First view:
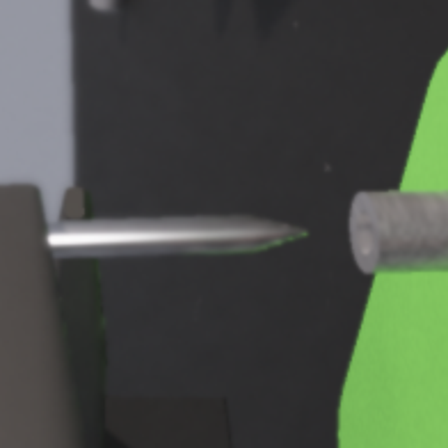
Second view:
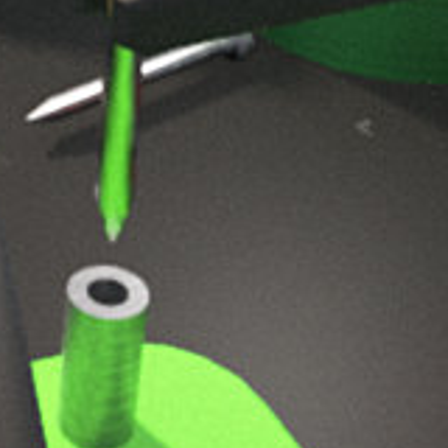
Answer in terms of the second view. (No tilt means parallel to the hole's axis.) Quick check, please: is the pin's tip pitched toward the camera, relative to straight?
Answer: No
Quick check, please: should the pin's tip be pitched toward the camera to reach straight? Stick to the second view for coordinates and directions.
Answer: Yes
